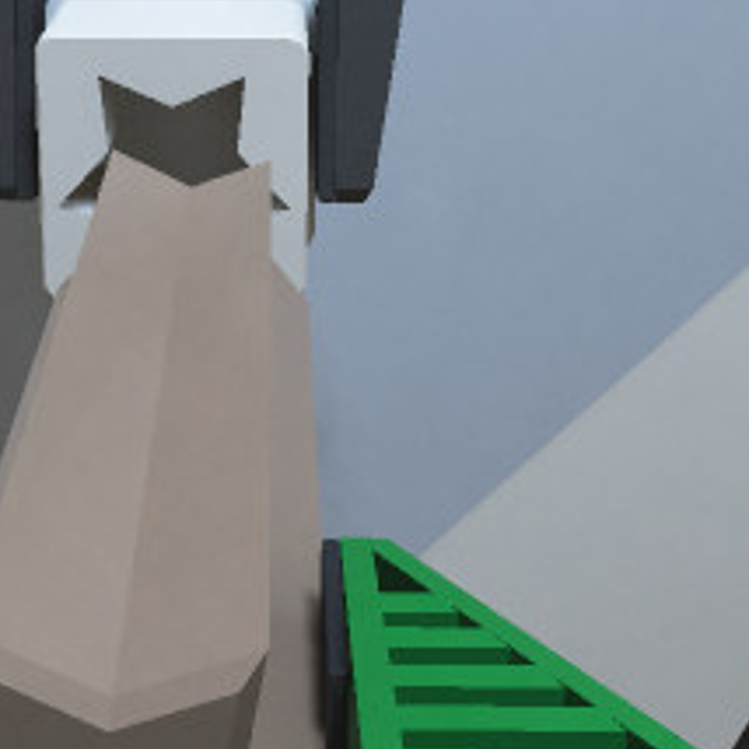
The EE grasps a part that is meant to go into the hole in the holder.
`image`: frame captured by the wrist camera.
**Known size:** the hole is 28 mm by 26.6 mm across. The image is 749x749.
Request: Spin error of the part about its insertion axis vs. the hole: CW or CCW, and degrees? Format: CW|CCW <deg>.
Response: CW 4

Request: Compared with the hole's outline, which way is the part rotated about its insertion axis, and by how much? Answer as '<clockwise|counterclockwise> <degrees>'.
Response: clockwise 4

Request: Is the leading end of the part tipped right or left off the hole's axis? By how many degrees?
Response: 0°
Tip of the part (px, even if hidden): [186, 252]
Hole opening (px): [173, 172]
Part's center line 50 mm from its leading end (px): [153, 485]
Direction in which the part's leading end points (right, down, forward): [0.01, -0.30, 0.95]
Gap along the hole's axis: 27.1 mm
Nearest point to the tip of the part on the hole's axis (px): [157, 251]
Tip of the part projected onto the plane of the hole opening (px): [198, 173]
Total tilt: 0°
